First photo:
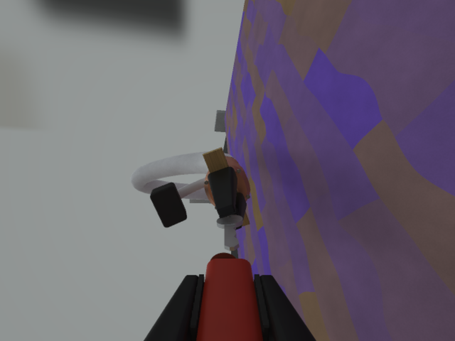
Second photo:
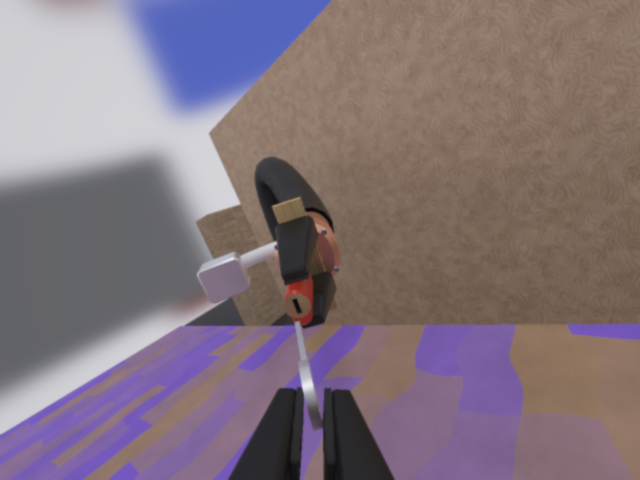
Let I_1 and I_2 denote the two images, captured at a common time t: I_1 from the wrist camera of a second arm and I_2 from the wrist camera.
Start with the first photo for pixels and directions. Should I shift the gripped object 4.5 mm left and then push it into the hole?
No. Swing the gripped object's rear end 10° to the near side, pivoting on its leading end. Roll it 6° counterclockwise, as seen from its rear end. Then make that move, and guide it straight in.
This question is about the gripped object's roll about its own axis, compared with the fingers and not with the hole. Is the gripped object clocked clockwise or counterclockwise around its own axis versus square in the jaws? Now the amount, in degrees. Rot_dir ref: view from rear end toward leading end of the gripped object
14° counterclockwise
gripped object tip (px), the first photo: (232,248)
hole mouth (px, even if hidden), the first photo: (223,264)
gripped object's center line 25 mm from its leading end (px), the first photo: (230,230)
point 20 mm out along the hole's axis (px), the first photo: (224,240)
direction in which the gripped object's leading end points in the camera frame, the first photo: [0.02, 0.09, -1.00]
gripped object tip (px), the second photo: (298,326)
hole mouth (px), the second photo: (297,306)
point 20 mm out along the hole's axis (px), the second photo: (294,328)
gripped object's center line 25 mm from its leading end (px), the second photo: (304,358)
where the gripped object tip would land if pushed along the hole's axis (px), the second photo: (299,313)
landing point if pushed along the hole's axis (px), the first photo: (232,264)
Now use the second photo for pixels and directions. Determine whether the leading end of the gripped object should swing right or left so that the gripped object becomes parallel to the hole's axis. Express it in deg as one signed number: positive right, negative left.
9
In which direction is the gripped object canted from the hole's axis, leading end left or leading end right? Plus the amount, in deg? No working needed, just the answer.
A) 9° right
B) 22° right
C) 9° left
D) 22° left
C
